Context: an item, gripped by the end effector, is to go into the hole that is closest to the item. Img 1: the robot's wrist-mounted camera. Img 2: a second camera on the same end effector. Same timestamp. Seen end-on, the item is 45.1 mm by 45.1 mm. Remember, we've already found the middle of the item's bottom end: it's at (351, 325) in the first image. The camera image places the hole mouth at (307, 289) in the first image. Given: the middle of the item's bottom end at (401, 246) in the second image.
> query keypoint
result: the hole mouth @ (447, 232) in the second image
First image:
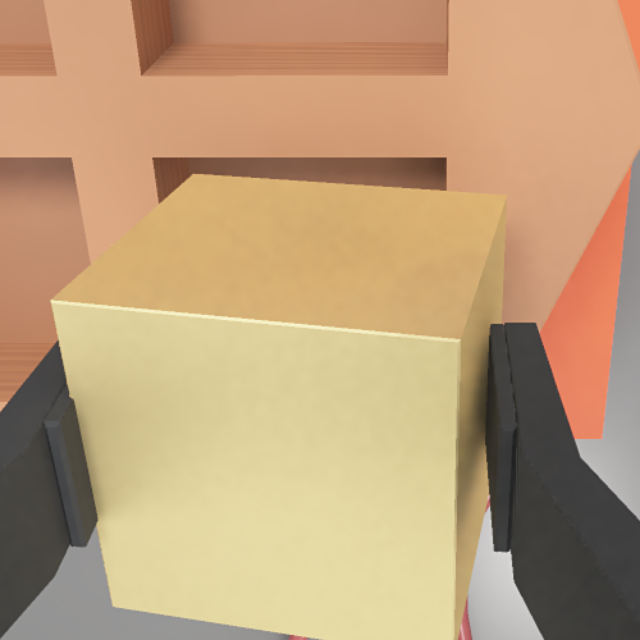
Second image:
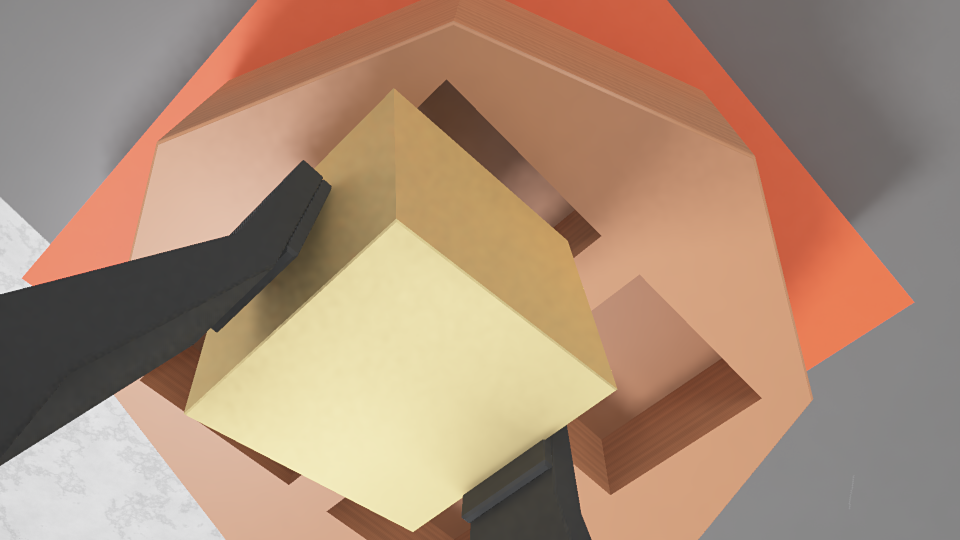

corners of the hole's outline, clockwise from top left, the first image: (152, 157), (446, 157), (443, 405), (186, 403)
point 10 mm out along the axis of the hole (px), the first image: (300, 318)
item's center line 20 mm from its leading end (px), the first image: (313, 396)
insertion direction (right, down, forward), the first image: [0.03, -0.48, 0.88]
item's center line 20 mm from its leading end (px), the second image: (403, 313)
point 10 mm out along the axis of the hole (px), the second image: (444, 254)
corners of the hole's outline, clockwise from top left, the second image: (294, 228), (446, 79), (601, 236), (448, 358)
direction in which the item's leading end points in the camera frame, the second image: [-0.10, -0.59, 0.80]
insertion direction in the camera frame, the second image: [0.03, -0.48, 0.88]
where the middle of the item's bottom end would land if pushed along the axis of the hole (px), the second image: (410, 211)
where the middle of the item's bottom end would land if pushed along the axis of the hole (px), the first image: (358, 277)

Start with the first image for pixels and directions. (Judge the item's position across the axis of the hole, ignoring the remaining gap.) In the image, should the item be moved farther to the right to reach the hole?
No

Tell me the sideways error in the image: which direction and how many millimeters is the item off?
Right, 7.9 mm

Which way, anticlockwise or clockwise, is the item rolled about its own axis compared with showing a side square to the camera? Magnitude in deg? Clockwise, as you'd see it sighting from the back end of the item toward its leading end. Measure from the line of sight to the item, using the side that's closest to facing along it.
26° anticlockwise

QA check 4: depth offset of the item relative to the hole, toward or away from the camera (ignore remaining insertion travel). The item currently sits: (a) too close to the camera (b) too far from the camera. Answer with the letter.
a

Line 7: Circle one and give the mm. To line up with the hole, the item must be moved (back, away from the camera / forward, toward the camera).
Back, away from the camera, 4.0 mm

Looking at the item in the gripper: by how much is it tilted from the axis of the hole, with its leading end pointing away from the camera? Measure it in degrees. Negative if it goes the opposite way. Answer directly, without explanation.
-2

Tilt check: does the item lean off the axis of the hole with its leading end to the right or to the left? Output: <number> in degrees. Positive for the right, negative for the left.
+10

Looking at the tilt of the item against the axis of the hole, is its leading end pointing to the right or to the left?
right

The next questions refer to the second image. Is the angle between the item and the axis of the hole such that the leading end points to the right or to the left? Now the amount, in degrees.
9° left

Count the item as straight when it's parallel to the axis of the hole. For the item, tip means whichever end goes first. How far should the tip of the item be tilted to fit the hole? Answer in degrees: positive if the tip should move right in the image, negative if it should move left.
+9°
